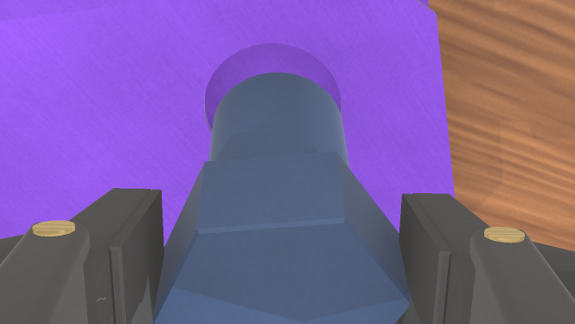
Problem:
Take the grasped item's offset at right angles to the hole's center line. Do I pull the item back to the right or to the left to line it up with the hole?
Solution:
left
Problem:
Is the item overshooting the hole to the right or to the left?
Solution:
right
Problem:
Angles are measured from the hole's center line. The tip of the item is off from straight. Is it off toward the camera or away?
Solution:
toward
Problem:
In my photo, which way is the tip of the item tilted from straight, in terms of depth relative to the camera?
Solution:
Toward the camera
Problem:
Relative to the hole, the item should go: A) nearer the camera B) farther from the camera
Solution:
B
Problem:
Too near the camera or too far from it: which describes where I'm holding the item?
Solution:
Too near the camera.
